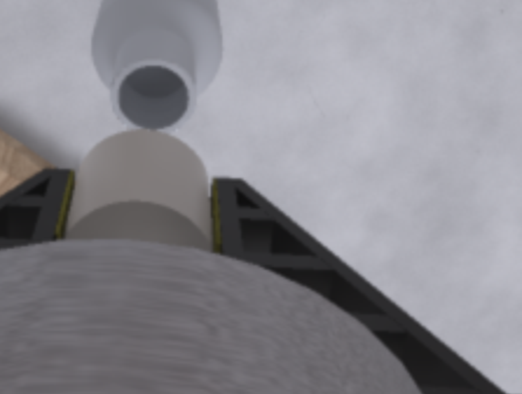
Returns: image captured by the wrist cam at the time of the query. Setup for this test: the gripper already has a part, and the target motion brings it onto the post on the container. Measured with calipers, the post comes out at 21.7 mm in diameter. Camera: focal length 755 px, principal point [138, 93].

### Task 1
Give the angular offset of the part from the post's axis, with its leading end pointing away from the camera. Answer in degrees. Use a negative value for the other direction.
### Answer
0
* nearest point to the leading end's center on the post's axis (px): [147, 187]
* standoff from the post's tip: 41 mm
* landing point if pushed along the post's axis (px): [149, 97]
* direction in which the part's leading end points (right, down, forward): [0.05, -0.43, 0.90]
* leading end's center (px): [142, 186]
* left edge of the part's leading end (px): [77, 181]
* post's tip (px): [153, 98]
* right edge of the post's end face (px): [195, 101]
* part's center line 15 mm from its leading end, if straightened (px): [139, 231]
